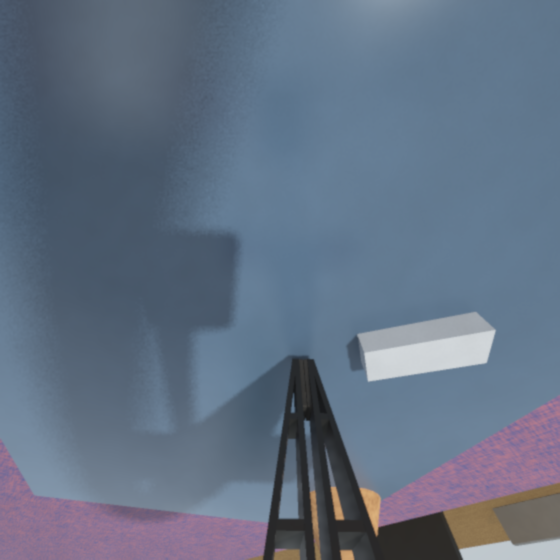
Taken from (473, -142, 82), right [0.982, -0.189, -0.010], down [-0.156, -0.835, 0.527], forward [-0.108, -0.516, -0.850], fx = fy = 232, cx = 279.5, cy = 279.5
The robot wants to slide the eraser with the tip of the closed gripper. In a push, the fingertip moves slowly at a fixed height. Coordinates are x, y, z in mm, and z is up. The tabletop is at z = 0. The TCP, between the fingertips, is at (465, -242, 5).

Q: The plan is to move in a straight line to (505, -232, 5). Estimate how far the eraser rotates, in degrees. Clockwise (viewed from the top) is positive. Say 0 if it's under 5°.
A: 17

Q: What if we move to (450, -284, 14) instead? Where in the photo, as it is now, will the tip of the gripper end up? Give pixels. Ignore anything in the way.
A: (289, 430)
